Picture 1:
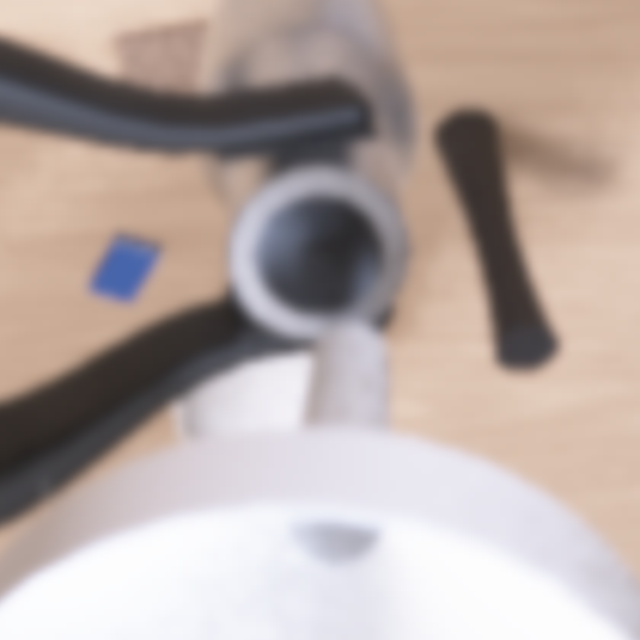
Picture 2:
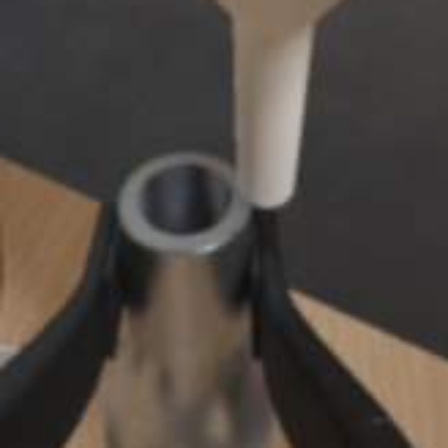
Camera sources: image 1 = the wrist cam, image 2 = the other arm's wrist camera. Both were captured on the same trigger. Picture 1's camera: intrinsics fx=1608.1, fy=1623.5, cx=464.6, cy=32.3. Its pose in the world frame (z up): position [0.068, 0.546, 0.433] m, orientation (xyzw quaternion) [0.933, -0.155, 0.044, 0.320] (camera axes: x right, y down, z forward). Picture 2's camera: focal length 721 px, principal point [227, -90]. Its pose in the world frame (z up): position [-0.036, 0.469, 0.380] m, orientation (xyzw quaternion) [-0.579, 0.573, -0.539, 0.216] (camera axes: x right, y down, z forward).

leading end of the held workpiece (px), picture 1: [350, 358]
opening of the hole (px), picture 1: [319, 255]
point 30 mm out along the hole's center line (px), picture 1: [330, 379]
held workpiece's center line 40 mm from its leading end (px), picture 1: [331, 567]
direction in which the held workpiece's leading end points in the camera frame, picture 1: [-0.03, -0.26, 0.97]
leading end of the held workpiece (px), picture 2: [265, 184]
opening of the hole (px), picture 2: [185, 197]
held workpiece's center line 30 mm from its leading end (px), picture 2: [273, 28]
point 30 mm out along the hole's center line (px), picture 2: [179, 27]
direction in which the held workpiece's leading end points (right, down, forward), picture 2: [-0.01, 0.88, 0.48]
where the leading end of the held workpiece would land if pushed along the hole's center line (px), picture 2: [265, 186]
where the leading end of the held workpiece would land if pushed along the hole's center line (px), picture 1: [350, 356]
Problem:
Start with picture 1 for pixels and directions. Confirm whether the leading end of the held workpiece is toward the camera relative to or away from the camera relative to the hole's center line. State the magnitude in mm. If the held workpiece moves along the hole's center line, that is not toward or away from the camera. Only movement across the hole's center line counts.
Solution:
away, 12.3 mm
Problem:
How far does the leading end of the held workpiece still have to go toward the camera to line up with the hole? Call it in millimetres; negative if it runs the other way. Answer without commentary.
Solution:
12.3
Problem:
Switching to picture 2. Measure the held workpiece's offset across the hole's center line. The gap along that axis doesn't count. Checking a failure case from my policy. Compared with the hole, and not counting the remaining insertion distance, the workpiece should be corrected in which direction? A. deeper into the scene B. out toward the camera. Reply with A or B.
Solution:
B
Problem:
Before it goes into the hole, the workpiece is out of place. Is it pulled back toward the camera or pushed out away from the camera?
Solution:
Pushed out
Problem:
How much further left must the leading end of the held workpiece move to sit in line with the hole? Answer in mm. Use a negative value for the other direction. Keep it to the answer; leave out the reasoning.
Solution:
12.3
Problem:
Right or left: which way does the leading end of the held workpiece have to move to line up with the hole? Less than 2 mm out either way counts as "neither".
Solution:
left
